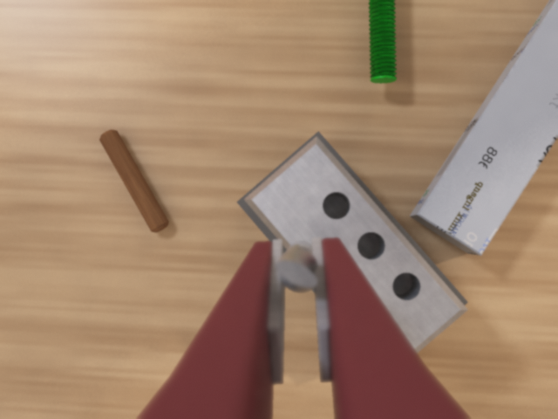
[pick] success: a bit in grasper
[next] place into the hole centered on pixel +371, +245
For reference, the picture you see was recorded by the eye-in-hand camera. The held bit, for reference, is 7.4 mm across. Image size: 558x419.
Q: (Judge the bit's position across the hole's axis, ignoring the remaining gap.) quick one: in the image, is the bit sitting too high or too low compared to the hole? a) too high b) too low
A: b
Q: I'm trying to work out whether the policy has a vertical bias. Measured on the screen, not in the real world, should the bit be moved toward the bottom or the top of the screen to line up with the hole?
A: Top
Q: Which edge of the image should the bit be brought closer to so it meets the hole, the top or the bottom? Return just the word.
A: top
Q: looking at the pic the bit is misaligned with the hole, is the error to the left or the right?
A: to the left
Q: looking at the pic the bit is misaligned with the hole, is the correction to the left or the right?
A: to the right
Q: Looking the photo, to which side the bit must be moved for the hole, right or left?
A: Right
